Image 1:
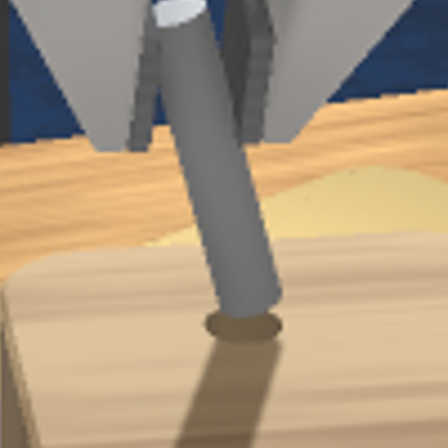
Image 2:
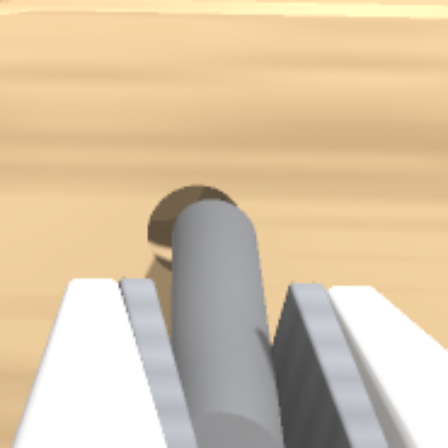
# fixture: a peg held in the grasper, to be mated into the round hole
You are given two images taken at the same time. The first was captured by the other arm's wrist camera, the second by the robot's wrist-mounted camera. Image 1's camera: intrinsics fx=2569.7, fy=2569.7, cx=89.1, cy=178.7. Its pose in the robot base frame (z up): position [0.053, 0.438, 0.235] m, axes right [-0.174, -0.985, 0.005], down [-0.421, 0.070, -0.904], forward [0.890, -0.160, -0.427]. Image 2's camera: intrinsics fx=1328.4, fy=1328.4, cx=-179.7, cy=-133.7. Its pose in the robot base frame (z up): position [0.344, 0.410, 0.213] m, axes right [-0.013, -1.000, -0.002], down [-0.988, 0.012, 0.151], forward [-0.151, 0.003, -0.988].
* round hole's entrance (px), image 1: [243, 324]
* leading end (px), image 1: [250, 299]
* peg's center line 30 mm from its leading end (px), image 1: [185, 56]
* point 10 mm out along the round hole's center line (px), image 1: [246, 242]
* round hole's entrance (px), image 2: [195, 231]
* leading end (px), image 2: [214, 238]
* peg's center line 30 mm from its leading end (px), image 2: [224, 420]
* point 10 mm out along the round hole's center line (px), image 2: [229, 282]
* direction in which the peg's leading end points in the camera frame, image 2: [0.26, -0.13, 0.96]
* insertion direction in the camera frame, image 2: [0.00, -0.15, 0.99]
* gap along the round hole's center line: 3 mm
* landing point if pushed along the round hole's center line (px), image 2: [205, 225]
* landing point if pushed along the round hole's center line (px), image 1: [250, 321]

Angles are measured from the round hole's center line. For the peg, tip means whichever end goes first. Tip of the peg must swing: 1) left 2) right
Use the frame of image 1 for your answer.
1

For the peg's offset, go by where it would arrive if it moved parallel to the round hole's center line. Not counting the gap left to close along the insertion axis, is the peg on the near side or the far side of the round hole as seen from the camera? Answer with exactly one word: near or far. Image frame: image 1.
far

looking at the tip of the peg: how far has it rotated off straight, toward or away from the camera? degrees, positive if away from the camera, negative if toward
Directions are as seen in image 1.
+3°
